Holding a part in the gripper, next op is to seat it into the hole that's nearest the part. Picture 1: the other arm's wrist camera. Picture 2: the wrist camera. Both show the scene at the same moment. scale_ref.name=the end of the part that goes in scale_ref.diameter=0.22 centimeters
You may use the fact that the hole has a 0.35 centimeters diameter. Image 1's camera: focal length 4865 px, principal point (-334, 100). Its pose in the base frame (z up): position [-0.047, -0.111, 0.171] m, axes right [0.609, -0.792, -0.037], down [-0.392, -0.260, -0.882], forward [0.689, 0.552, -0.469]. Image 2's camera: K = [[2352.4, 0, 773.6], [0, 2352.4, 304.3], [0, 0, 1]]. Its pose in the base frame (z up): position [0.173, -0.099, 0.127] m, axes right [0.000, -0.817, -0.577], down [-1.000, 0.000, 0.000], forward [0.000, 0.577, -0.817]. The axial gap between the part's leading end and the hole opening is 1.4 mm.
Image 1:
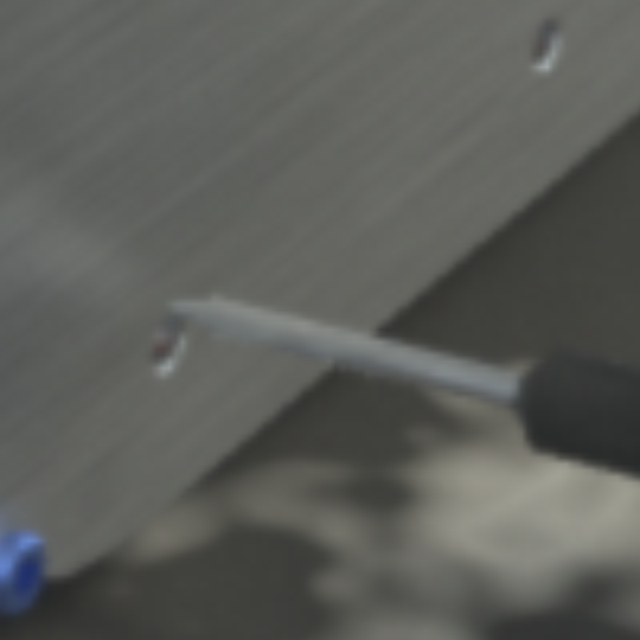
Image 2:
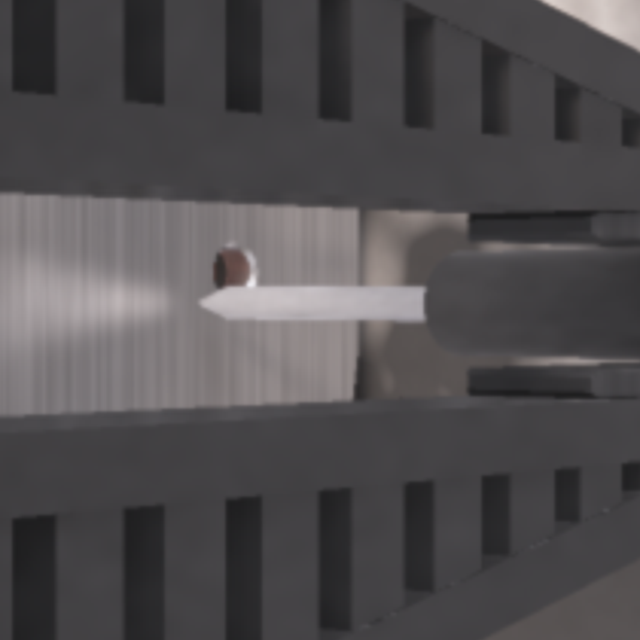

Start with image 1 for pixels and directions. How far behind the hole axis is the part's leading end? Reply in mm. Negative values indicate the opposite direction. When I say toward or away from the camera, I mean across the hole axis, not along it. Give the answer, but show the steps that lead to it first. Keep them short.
Image 1: tip at (169, 304), hole at (169, 342)
Image 2: tip at (200, 302), hole at (234, 271)
Let g be the gap along the axis, d the offset away from image 1's camera, and s the offset downward in image 1
s ≈ -2.2 mm
In image 1 it looks -0.7 mm out along the axis: 0.89 g + 0.45 d = -0.7
In image 2 it looks 2.1 mm across the axis (down is positive): -0.81 d + 0.59 s = 2.1
Solving: g = 1.3 mm, d = -4.2 mm
Answer: -4.2
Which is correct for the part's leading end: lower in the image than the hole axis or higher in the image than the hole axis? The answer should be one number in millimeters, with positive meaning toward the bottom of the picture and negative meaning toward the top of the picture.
-2.2
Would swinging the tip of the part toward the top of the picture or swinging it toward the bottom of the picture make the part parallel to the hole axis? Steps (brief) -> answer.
Tip at (169, 304)
30 mm back along its center line: (606, 414)
If it were straight, that would be at (606, 450)
The difference has a component of 33.7 px toward the top of the picture
At about 17.18 px/mm, that's 33.7 / 17.18 = 2.0 mm
Its tail end leans asin(2.0 / 30) = 4° that way, so its tip points toward the bottom of the picture
Answer: Up
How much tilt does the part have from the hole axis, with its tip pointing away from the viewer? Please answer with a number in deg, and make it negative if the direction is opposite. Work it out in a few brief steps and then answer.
If it were straight, the part would be seen about 63° from end-on
It's seen about 60° from end-on
Its tail end leans 63 - 60 = 3° toward the viewer, so its tip points away from the viewer
Answer: 3
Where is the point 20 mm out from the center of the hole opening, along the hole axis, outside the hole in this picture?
(450, 437)
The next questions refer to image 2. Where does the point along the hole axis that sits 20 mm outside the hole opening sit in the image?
(443, 269)
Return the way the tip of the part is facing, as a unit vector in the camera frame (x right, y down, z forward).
[-0.77, 0.00, 0.64]
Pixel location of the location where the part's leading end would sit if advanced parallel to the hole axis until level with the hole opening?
(187, 302)
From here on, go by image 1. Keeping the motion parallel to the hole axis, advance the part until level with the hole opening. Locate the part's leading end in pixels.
(151, 298)
